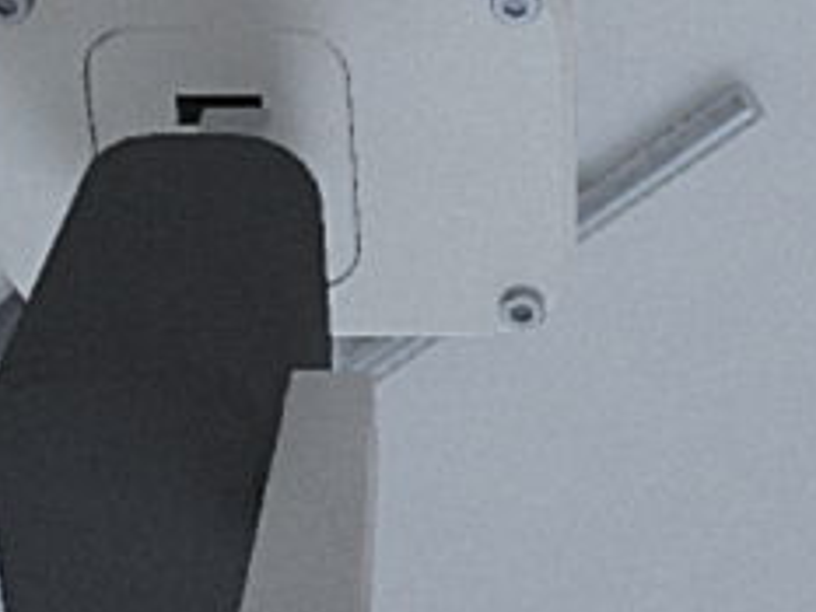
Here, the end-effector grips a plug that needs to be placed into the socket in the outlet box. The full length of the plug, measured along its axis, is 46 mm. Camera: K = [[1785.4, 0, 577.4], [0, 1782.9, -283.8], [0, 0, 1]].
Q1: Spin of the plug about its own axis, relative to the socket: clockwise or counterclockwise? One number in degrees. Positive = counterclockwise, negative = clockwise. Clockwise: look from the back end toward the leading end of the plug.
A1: 0
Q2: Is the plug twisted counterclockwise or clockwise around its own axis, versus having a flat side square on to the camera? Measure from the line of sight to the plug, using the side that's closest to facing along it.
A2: Counterclockwise
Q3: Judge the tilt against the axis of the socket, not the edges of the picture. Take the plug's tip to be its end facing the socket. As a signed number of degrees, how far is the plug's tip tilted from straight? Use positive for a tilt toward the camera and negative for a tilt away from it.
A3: -3°
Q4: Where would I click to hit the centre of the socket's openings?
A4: (224, 163)
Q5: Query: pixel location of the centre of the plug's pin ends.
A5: (243, 169)
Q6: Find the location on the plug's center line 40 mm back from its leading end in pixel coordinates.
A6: (149, 473)
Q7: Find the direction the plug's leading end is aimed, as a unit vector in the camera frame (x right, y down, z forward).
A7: [0.01, -0.35, 0.94]
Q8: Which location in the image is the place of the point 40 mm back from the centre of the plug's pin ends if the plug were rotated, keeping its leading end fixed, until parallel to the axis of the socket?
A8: (150, 492)
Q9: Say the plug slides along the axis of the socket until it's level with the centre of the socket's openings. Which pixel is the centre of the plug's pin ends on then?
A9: (246, 159)
